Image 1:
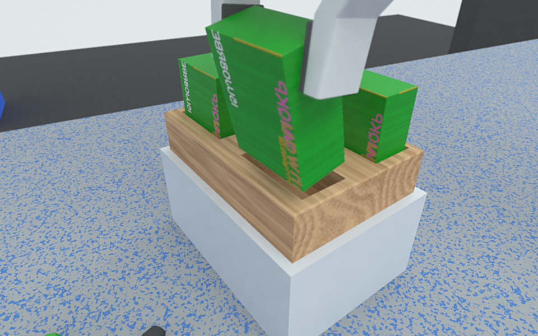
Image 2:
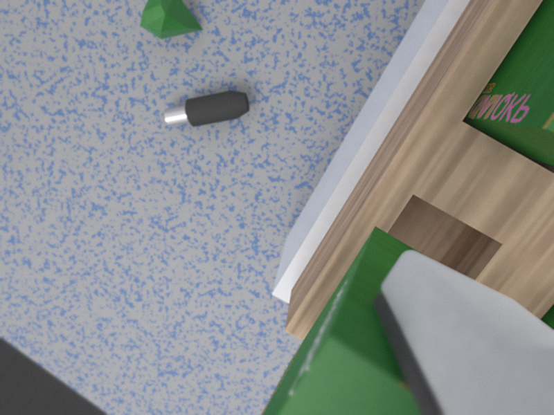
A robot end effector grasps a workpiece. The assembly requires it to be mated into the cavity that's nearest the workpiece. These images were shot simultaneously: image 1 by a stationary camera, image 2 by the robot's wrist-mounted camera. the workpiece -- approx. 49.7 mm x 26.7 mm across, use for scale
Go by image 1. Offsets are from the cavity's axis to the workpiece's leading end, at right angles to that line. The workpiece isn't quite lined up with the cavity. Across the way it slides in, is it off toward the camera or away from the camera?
toward
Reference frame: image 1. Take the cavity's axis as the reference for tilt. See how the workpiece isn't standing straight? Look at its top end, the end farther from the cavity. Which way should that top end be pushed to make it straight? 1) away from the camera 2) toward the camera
1
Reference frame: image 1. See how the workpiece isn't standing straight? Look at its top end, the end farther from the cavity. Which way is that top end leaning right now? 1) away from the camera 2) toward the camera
2
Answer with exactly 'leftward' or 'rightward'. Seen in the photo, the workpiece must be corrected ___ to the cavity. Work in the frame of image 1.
rightward
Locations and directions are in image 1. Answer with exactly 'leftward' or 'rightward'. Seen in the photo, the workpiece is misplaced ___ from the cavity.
leftward
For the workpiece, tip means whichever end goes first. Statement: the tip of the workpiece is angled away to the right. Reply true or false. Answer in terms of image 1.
true
